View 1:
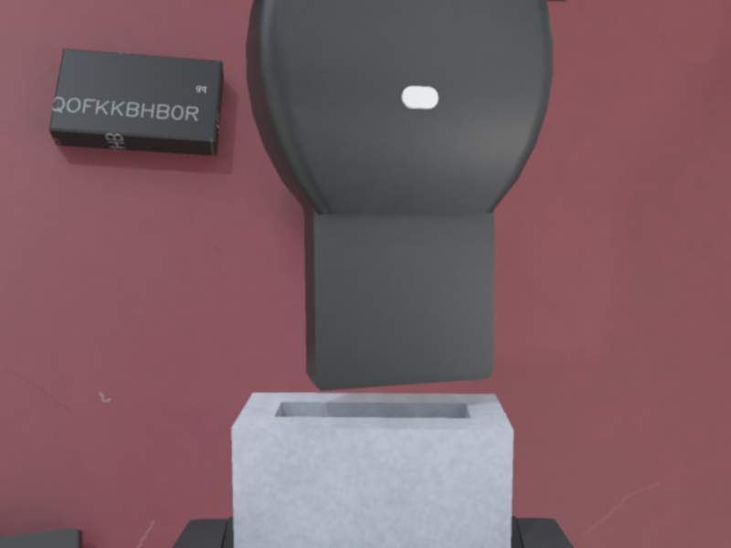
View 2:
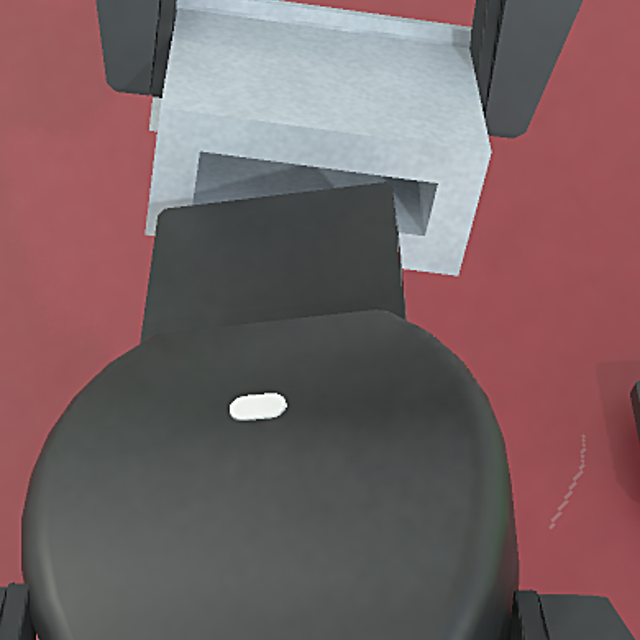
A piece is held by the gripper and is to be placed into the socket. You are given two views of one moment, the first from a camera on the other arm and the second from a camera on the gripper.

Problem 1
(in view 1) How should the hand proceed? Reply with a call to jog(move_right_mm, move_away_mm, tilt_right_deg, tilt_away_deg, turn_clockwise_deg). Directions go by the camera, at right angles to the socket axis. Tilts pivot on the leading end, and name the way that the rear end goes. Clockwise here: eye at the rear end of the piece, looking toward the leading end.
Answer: jog(-3.3, -0.8, 1, -2, 17)

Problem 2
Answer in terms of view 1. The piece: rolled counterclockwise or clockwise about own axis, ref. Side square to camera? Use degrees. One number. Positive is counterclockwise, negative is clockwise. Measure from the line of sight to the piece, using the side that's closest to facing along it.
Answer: 19
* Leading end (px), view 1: (400, 380)
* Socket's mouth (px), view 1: (372, 409)
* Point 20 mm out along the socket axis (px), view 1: (373, 243)
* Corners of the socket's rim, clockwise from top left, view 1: (281, 401), (465, 403), (471, 418), (274, 416)
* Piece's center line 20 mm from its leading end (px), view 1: (399, 213)
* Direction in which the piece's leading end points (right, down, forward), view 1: [0.01, 1.00, 0.08]
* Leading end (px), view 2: (278, 216)
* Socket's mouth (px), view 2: (314, 194)
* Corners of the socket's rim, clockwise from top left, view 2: (199, 151), (438, 183), (425, 236), (192, 205)
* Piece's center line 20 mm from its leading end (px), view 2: (275, 361)
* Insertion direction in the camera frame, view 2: [0.03, -0.52, 0.85]
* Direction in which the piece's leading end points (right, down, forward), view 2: [0.03, -0.56, 0.83]
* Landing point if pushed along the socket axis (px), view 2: (279, 196)
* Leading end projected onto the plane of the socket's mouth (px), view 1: (400, 408)
